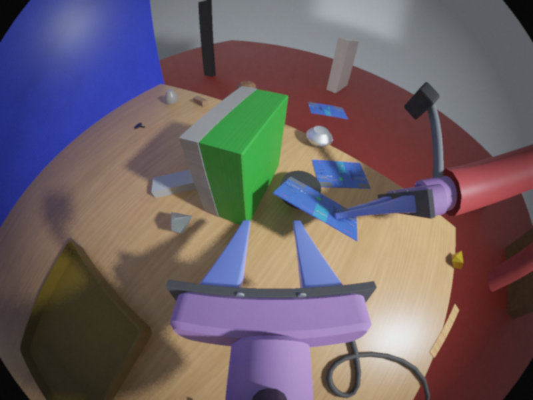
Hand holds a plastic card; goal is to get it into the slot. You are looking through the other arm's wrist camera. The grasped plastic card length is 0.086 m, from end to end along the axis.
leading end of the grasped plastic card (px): (282, 183)
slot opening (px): (260, 173)
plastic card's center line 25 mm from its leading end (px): (304, 196)
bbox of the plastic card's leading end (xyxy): [273, 176, 290, 192]
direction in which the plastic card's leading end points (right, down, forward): [-0.85, -0.49, 0.18]
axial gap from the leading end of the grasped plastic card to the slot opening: 23.3 mm
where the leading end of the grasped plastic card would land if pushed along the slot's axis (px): (261, 176)
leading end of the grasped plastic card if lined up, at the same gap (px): (282, 180)
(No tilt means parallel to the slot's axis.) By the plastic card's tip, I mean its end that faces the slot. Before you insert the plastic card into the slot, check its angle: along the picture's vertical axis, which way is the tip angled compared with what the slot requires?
Up
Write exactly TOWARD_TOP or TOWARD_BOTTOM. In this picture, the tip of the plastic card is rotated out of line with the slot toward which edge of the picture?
TOWARD_TOP
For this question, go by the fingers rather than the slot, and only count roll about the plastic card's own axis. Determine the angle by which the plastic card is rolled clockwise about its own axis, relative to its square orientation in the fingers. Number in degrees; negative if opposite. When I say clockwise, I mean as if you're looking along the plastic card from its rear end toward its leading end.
-24
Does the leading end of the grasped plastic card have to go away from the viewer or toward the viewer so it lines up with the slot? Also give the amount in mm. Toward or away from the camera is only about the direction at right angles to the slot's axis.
Hard to tell from this view: somewhere between 21.0 mm toward and 4.0 mm toward. A closer look or another angle would help.
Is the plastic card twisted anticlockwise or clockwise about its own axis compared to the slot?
clockwise
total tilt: 10°
